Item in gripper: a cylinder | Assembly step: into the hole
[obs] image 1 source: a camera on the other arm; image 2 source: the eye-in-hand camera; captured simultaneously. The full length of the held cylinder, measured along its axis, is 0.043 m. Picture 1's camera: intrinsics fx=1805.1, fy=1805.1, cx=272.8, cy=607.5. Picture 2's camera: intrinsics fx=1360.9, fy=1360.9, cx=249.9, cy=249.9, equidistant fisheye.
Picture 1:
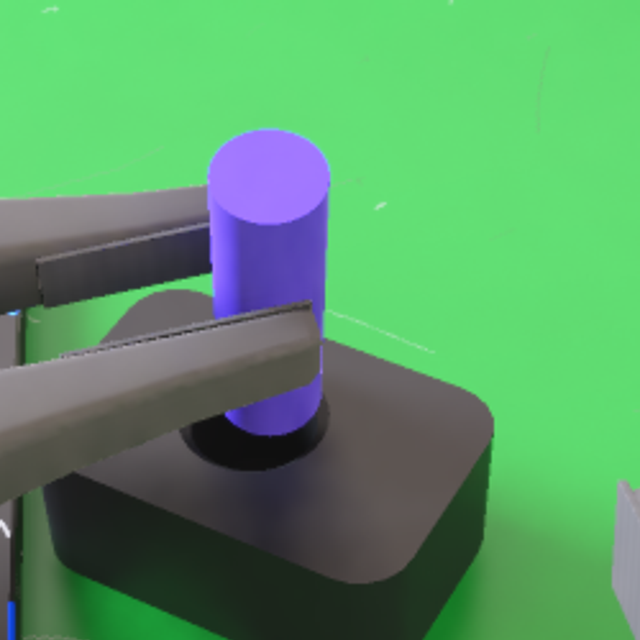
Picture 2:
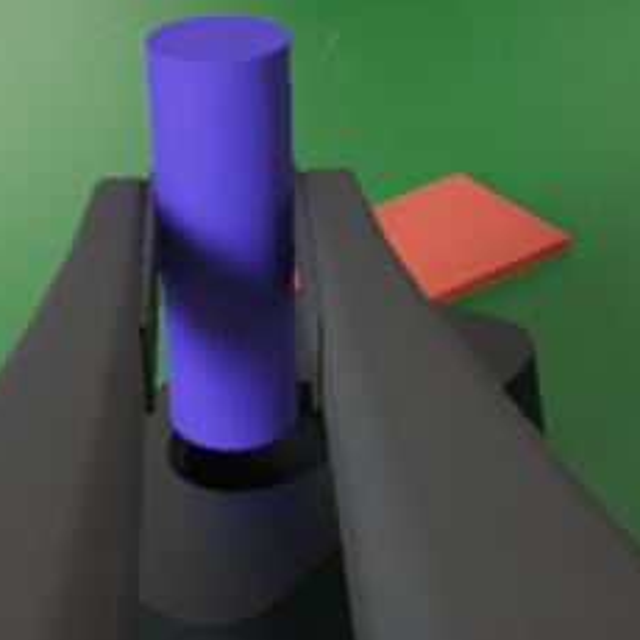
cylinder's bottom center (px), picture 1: (269, 392)
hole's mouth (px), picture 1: (253, 415)
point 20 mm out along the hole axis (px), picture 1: (247, 303)
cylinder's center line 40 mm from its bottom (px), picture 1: (268, 193)
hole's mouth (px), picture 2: (258, 433)
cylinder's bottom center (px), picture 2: (234, 412)
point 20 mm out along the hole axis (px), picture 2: (215, 274)
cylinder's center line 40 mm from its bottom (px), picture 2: (218, 66)
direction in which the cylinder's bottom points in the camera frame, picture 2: [0.03, 0.88, 0.47]
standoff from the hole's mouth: 1.4 mm
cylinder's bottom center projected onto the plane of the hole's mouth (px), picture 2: (237, 422)
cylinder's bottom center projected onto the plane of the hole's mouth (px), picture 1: (269, 400)
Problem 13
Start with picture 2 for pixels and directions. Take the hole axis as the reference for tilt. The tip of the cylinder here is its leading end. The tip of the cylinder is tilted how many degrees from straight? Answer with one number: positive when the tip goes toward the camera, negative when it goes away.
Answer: -3°
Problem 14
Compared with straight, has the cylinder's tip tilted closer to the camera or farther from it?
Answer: Farther from the camera.
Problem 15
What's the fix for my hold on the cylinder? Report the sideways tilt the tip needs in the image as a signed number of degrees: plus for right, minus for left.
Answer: 10°
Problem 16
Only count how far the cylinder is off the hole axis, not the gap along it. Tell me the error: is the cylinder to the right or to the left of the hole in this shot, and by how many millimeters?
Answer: To the left, 1.9 millimeters
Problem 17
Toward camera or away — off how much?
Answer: 3.1 mm away from the camera.
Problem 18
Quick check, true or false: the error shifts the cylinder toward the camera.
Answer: False
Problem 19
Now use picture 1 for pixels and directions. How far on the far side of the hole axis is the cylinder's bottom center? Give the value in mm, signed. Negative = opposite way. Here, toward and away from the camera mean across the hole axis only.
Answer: 2.8
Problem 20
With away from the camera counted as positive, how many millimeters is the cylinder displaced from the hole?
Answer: 2.8 mm
